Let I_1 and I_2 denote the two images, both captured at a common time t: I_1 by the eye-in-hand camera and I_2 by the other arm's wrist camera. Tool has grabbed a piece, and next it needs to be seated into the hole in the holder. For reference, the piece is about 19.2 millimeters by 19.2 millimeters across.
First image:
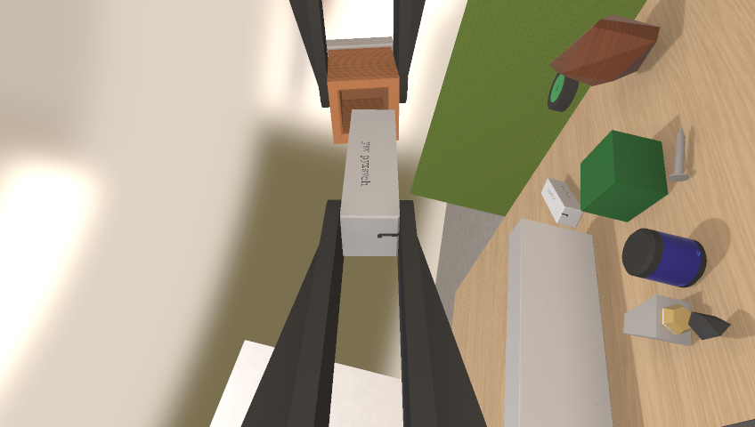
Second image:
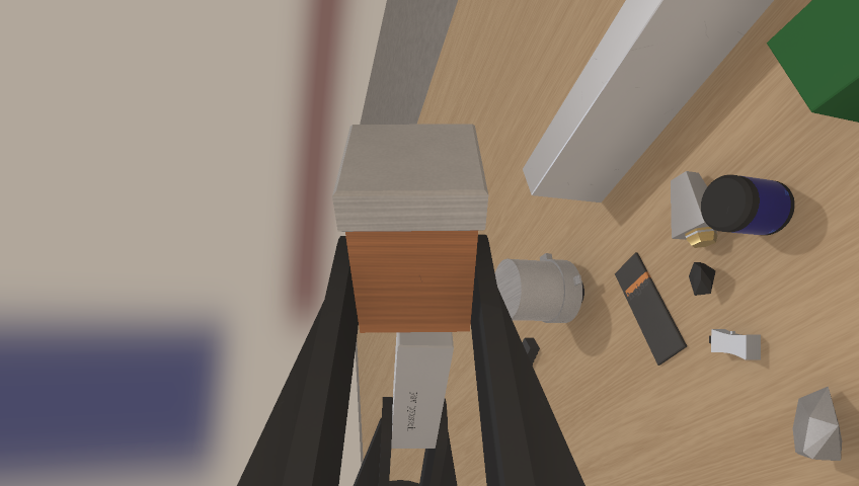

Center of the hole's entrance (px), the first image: x=365, y=112
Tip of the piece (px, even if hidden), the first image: x=373, y=127
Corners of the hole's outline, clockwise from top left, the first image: x=339, y=91, x=388, y=88, x=388, y=132, x=343, y=134
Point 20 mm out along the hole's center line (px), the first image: x=367, y=133
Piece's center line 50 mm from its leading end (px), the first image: x=371, y=196
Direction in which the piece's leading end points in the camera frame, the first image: [0.01, -0.67, 0.74]
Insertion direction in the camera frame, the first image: [-0.07, -0.66, 0.74]
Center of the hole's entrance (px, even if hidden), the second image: x=415, y=292
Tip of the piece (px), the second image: x=425, y=324
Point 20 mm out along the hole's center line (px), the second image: x=416, y=331
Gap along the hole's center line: 0.0159 m
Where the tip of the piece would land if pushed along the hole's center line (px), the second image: x=424, y=293
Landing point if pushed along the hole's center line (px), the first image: x=371, y=111
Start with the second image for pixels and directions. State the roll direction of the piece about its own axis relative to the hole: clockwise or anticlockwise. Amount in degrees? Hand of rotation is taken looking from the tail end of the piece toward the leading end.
Clockwise, 1 degree
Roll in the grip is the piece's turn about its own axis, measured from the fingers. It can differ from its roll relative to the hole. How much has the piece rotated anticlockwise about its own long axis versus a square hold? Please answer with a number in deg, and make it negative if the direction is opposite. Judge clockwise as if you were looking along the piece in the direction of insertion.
0
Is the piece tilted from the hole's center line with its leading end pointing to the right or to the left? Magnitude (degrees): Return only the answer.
Right, 5 degrees
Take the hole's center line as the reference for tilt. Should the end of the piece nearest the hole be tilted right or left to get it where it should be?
left
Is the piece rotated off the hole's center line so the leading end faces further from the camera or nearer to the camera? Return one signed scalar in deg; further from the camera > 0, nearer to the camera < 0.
0
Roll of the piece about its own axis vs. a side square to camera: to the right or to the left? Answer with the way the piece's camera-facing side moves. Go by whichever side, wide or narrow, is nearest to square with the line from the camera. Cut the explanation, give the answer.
Right
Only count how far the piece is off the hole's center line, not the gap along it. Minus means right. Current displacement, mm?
-3.1 mm
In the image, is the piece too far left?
No
